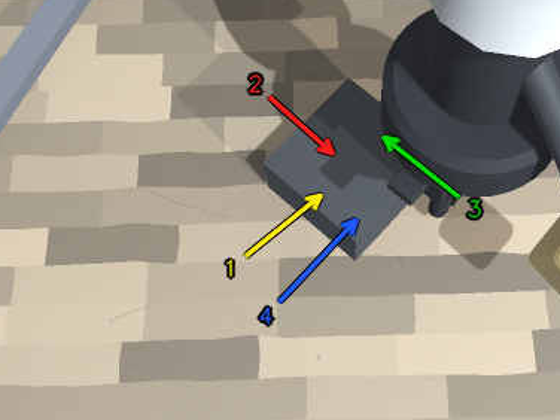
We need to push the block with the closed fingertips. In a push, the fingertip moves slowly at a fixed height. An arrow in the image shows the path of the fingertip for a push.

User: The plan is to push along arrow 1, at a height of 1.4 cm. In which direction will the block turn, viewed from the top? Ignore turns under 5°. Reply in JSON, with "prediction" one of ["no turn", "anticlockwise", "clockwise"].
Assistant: {"prediction": "no turn"}
